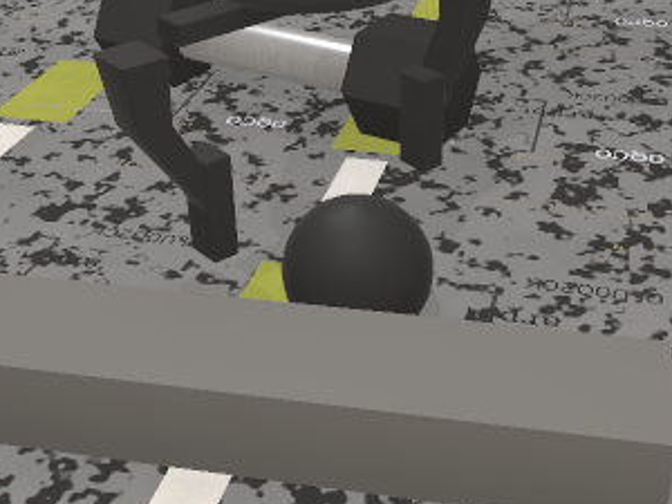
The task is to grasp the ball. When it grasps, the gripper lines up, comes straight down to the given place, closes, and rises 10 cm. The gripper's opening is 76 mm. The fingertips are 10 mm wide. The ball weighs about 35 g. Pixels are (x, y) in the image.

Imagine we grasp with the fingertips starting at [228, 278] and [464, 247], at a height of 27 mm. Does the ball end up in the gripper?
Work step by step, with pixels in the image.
Way in: clear.
The fingers overlap it by 21 mm from their tips.
Width at the pads: 46 mm
Once gripped, the pads press on it about 10° from head-on.
Weight: about 35 g
Center of mass: [357, 269], 1 mm horizontally from the middle of where it's gripped
The pads can hold that.
Answer: Yes
